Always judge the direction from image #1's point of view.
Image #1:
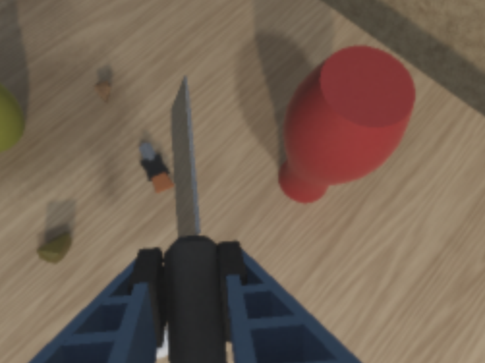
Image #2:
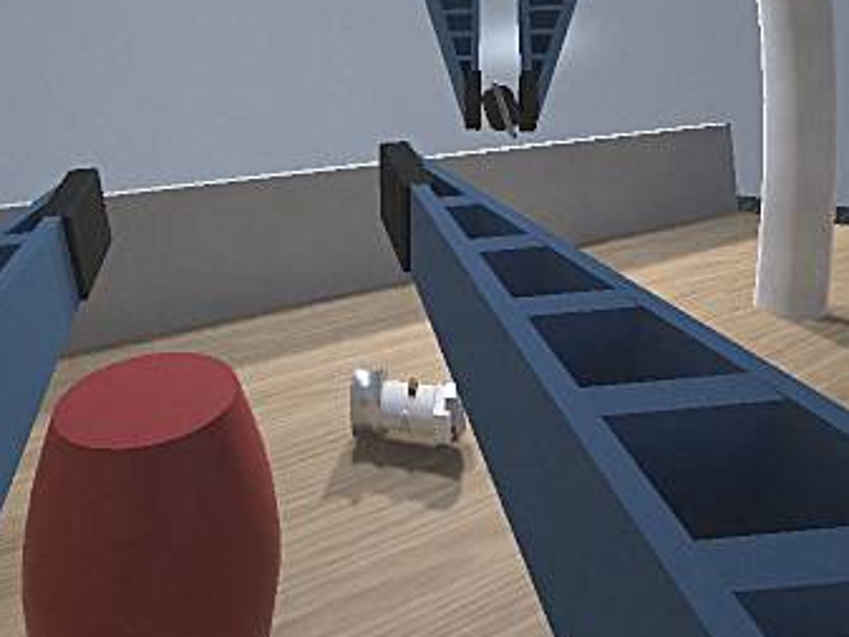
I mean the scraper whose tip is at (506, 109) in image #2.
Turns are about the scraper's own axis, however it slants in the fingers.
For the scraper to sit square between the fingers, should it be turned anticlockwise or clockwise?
Anticlockwise
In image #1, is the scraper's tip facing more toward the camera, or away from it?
Away
